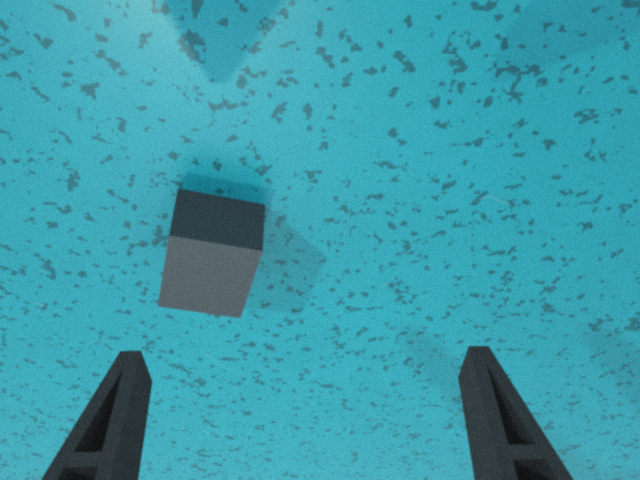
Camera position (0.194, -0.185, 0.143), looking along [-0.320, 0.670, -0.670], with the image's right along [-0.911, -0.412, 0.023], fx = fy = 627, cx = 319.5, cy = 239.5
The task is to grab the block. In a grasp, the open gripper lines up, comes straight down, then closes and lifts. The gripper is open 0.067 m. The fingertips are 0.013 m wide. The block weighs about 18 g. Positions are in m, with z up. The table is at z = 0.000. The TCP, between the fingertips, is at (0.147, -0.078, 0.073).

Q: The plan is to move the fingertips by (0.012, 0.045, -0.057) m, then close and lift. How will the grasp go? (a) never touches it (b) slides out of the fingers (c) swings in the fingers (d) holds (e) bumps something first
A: d

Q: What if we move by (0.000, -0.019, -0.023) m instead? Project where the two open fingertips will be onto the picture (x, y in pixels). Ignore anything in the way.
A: (184, 228) and (495, 226)

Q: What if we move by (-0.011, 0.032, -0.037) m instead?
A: (181, 315) and (410, 312)

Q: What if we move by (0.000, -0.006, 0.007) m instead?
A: (147, 385) and (485, 380)

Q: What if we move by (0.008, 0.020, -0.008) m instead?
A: (98, 370) and (381, 366)

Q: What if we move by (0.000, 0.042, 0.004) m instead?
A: (106, 459) and (371, 455)

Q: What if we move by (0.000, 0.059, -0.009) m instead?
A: (104, 439) and (341, 435)
